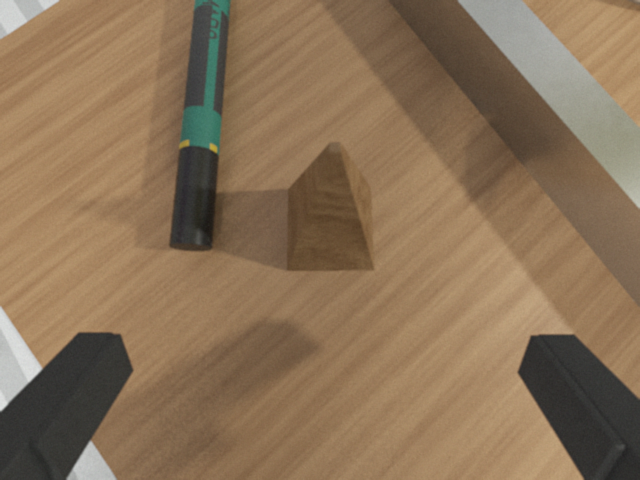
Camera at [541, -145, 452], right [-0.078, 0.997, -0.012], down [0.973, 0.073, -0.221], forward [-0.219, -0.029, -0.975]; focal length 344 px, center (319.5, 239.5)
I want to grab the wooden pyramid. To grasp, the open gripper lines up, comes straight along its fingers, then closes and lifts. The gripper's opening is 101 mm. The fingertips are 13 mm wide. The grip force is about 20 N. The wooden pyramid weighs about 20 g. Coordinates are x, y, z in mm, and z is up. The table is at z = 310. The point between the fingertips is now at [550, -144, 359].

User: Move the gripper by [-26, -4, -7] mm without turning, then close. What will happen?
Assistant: The fingers miss it, and close on air.
